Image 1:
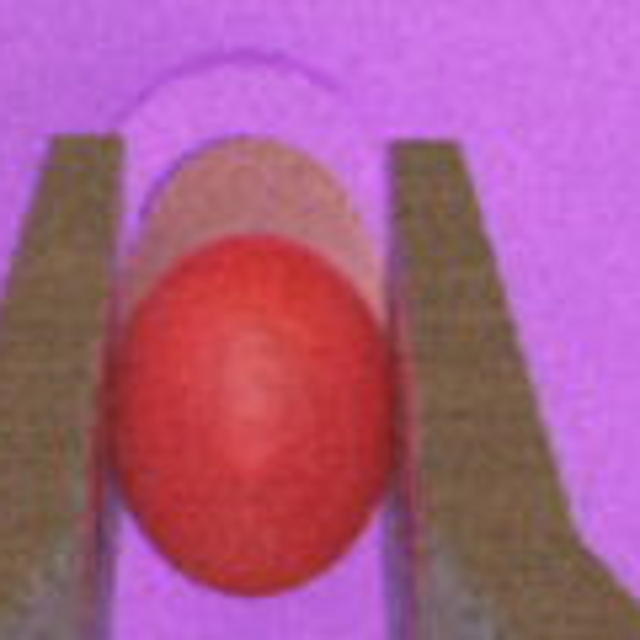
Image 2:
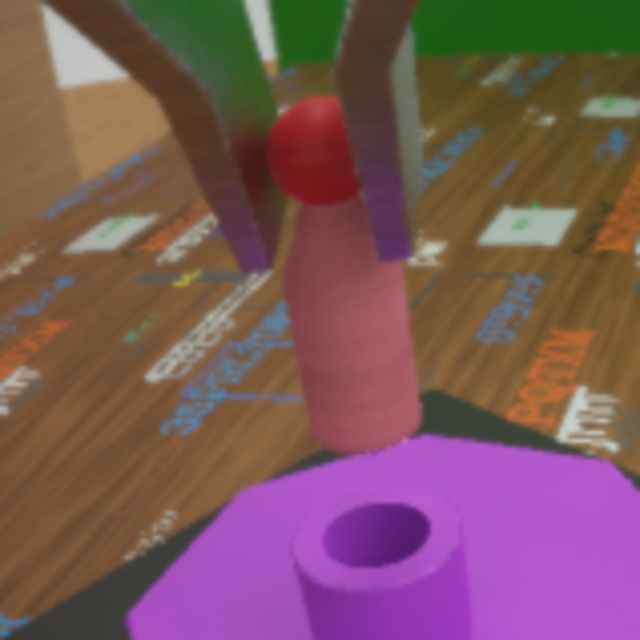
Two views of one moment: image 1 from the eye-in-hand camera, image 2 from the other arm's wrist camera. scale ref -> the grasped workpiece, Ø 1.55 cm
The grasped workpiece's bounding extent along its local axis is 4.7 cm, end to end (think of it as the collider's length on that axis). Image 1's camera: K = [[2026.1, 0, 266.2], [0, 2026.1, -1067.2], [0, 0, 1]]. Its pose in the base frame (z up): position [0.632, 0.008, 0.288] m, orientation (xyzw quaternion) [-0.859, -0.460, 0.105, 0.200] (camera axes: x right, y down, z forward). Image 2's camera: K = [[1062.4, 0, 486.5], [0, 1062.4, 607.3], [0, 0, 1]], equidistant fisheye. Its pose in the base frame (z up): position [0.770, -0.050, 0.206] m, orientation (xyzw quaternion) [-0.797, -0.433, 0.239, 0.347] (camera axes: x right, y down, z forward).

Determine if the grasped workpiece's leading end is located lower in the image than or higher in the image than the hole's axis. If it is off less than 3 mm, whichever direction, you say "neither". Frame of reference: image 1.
neither

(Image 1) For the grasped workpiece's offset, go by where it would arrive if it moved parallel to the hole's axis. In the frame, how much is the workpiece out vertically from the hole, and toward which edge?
1.7 mm, toward the top edge

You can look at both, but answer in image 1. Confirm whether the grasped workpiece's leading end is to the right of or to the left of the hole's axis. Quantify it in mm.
0.9 mm right

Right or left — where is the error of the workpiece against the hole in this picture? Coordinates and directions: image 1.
Right

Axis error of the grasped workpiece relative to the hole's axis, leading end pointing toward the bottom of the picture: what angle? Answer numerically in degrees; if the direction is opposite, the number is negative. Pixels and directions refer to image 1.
0
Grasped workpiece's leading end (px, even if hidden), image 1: (253, 275)
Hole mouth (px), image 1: (240, 265)
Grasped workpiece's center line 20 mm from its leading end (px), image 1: (252, 330)
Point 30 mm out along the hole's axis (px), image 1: (236, 342)
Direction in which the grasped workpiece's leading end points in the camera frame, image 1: [0.00, 0.44, 0.90]
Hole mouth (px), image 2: (376, 533)
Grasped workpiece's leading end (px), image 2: (366, 426)
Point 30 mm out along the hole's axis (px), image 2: (344, 353)
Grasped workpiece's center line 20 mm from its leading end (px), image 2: (345, 296)
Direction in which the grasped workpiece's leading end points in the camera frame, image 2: [0.08, 0.76, 0.65]
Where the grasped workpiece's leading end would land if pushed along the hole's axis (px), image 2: (383, 526)
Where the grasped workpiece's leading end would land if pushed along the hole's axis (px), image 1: (253, 238)
